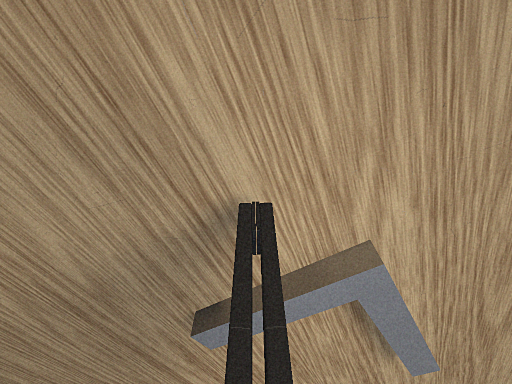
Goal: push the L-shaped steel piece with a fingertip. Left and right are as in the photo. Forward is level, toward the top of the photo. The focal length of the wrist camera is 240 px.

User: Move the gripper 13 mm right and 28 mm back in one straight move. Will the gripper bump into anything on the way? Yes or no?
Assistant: No

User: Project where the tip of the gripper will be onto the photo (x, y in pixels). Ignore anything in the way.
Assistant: [281, 257]
